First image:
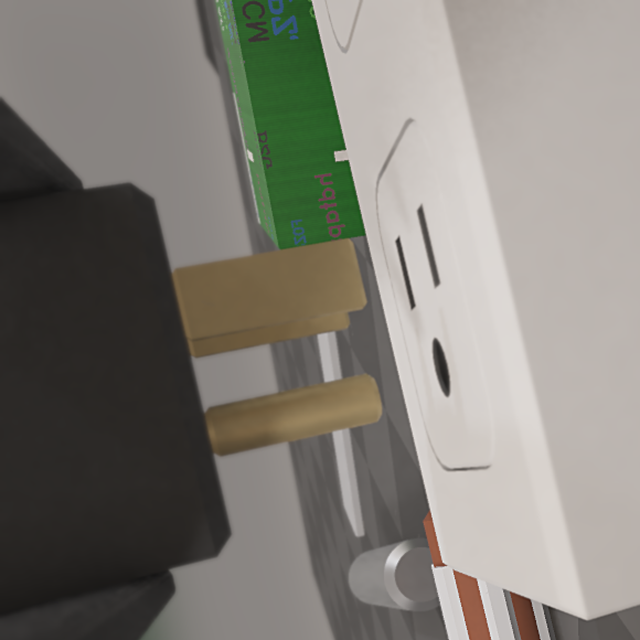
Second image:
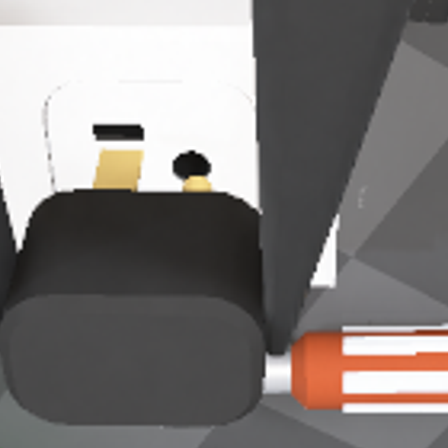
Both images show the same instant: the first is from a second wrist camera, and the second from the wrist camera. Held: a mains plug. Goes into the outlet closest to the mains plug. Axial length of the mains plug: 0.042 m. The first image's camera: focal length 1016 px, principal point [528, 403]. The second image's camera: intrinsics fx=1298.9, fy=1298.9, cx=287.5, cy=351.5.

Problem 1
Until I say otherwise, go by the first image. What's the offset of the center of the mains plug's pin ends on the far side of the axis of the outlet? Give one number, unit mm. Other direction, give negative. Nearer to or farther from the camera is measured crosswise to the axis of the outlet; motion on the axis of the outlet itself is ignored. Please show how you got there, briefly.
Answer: The first image: tip at [362, 337], outlet at [427, 310]
The second image: tip at [159, 186], outlet at [154, 167]
Let g be the gap along the axis, d the offset away from the first image's camera, and s the offset downward in the first image
s ≈ 1.4 mm
In the first image it looks 6.7 mm out along the axis: 0.98 g + 0.22 d = 6.7
In the second image it looks 2.8 mm out along the axis: 0.55 g + 0.83 d - 0.07 s = 2.8
Solving: g = 7.1 mm, d = -1.2 mm
So: -1.2
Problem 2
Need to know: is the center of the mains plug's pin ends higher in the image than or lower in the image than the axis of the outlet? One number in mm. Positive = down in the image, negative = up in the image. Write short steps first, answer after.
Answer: Tip at [362, 337], outlet at [427, 310]
Gap along the axis ≈ 7.1 mm
Pushed straight in, it lands at [433, 323]
Its miss has a component of 13.9 px down in the image
Scale that way ≈ 10.09 px/mm
Offset = 13.9 / 10.09 = 1.4 mm
So: 1.4
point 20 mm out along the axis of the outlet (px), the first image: [224, 350]
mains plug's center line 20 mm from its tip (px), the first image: [148, 380]
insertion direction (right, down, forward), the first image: [0.93, -0.22, 0.30]
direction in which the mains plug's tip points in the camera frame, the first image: [0.93, -0.22, 0.30]
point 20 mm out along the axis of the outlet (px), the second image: [142, 242]
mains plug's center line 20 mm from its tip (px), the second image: [147, 266]
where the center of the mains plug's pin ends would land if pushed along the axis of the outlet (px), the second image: [163, 161]
